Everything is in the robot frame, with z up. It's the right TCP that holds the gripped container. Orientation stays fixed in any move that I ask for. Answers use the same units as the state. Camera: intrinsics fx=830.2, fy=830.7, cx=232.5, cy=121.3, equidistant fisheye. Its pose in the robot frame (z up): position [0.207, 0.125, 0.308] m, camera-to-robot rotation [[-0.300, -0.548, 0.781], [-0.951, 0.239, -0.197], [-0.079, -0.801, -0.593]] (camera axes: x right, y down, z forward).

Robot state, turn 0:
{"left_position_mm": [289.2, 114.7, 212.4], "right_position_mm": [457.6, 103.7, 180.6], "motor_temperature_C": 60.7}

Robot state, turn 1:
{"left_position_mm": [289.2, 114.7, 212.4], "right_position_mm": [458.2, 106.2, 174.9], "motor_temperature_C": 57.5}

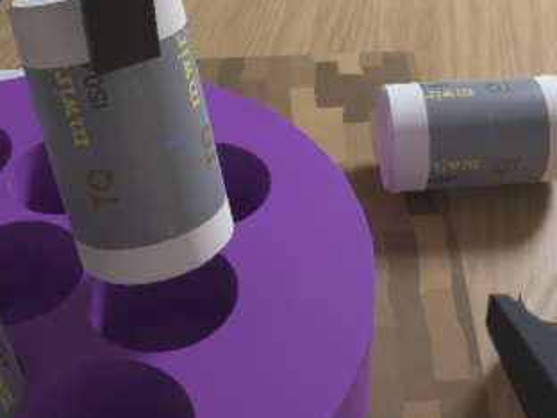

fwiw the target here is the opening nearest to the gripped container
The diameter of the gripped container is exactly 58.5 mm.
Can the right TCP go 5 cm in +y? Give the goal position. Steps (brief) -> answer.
Now at [458.2, 106.2, 174.9]
Move by [0.0, 50.0, 0.0]
x: 458.2 + 0.0 = 458.2
y: 106.2 + 50.0 = 156.2
z: 174.9 + 0.0 = 174.9
=> [458.2, 156.2, 174.9]
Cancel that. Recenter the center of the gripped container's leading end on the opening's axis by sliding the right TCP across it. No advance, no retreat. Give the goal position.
[455.8, 108.7, 174.9]
